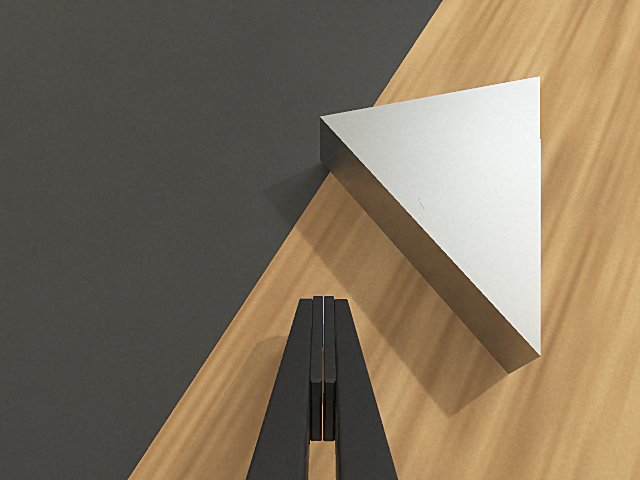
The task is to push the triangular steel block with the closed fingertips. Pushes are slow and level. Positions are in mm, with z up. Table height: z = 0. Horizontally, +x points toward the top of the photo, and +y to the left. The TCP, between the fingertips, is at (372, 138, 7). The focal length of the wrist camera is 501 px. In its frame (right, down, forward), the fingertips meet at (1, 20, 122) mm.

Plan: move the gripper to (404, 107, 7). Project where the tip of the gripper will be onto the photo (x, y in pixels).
(436, 206)

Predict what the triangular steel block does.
It slides along with almost no turn.
